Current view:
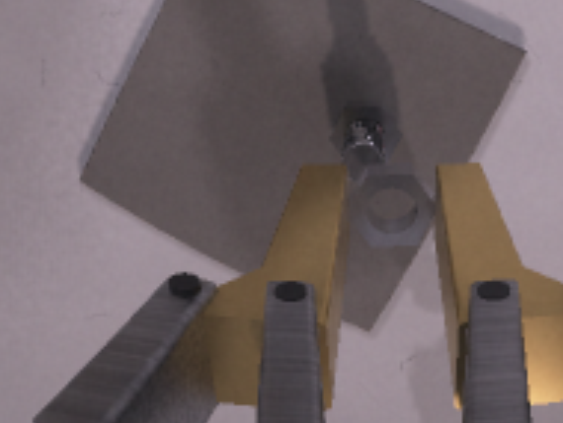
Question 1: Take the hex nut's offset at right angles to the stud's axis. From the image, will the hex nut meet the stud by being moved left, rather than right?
Yes

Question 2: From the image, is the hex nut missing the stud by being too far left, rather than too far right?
No

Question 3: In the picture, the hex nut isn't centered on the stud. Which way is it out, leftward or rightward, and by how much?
Rightward, 6.8 mm

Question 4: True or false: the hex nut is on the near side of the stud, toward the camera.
False

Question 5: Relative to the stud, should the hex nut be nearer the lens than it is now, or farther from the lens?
Nearer
